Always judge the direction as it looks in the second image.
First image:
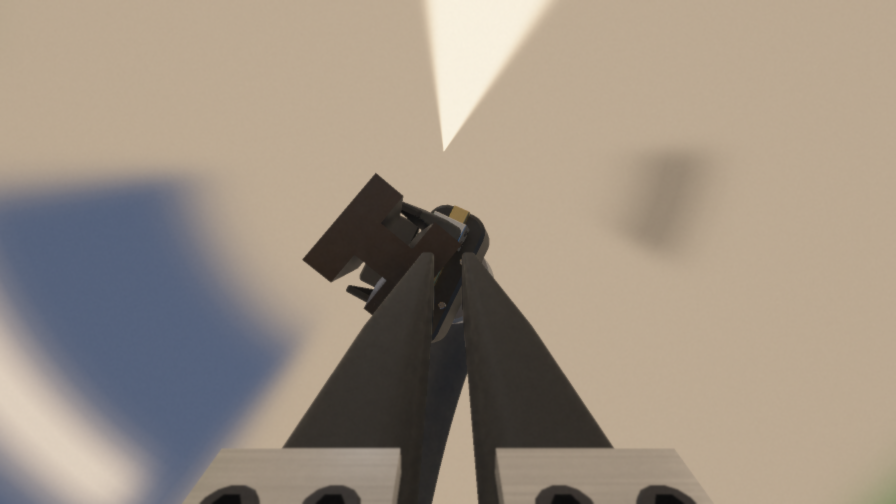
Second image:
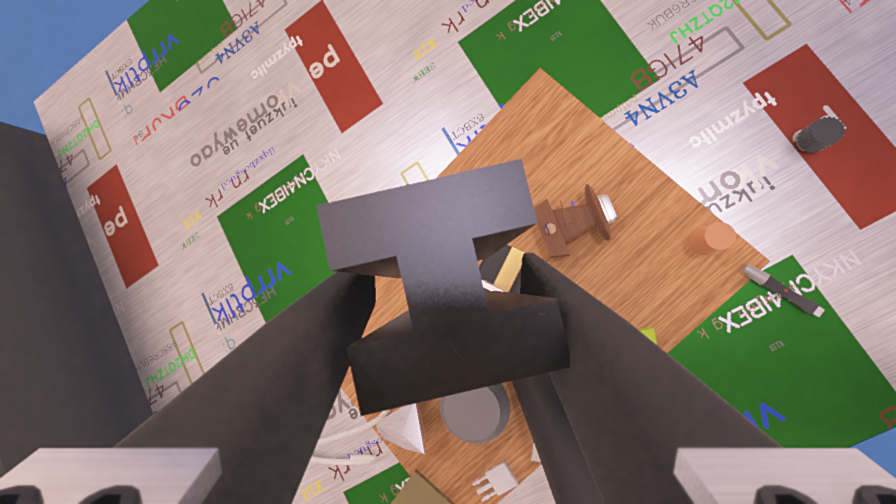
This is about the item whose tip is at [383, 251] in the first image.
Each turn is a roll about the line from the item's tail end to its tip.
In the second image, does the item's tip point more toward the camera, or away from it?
Away

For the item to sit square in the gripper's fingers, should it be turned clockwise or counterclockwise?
Clockwise

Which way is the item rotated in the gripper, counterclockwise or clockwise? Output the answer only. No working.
Counterclockwise
